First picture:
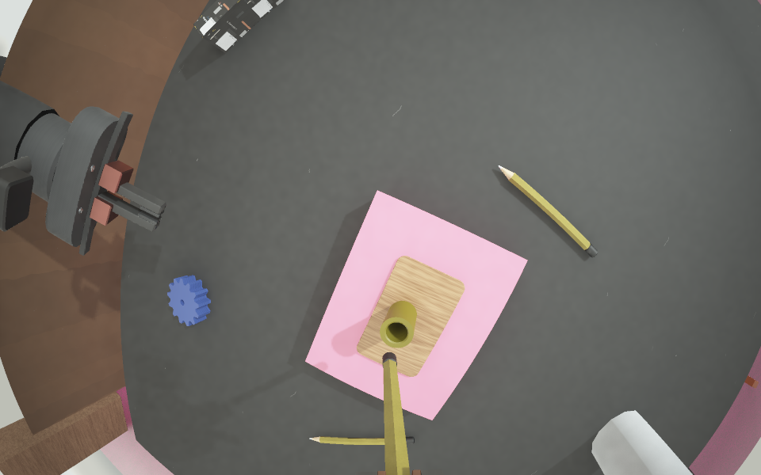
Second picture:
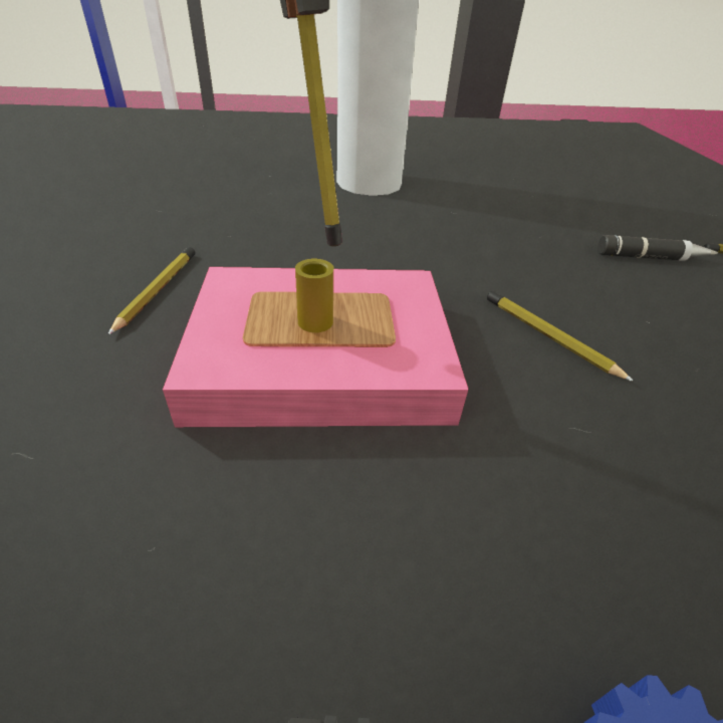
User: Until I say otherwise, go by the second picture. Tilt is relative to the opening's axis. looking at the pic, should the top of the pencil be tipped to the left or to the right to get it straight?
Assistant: right
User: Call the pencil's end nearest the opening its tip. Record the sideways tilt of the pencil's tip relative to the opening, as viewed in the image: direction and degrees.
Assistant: Right, 8°
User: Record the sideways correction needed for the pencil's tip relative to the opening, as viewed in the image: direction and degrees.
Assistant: Left, 8°
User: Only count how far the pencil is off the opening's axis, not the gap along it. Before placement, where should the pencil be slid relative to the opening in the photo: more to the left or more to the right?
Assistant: It should be slid more to the left.
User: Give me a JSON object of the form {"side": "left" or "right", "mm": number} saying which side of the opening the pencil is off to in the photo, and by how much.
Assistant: {"side": "right", "mm": 10}
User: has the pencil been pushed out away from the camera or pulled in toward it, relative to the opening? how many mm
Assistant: pushed out away from the camera, 2 mm
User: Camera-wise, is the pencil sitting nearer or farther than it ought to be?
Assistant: farther
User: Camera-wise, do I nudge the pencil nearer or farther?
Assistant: nearer
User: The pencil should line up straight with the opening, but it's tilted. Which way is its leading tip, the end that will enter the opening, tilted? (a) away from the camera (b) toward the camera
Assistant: b
